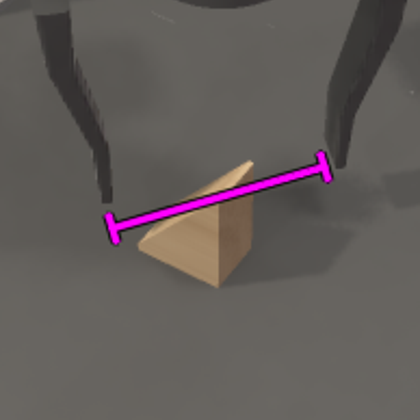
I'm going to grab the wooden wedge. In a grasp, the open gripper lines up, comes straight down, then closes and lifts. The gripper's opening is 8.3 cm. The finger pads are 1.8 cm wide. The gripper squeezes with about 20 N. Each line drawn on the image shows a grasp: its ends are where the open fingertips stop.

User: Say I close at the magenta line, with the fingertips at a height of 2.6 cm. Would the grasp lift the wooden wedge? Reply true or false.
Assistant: true
